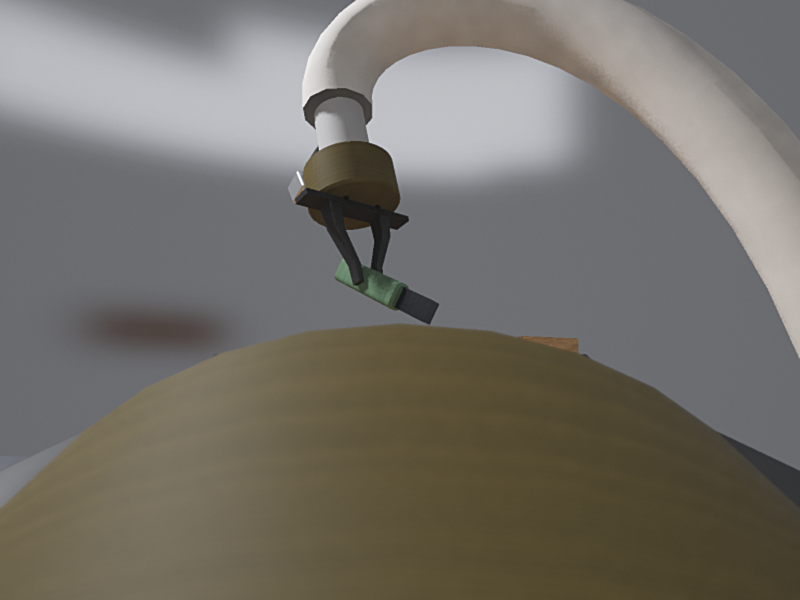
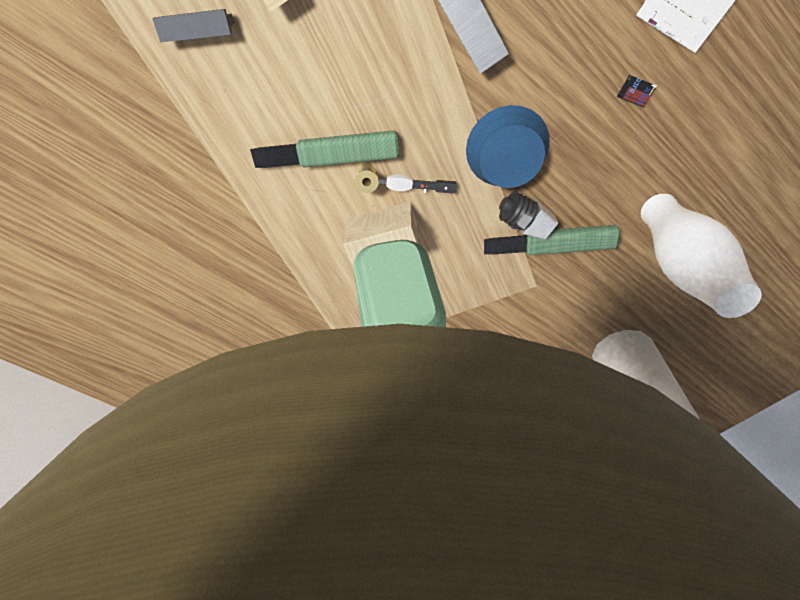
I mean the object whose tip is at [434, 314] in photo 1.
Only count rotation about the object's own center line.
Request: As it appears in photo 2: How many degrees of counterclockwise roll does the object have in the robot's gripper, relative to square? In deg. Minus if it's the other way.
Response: +12

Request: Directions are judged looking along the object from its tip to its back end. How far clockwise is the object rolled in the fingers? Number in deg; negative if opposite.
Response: +12

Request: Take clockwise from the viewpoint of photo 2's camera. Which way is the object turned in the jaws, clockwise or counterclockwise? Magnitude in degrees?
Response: Counterclockwise, 12°

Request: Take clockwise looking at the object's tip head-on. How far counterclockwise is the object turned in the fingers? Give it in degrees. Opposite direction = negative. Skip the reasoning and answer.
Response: -12
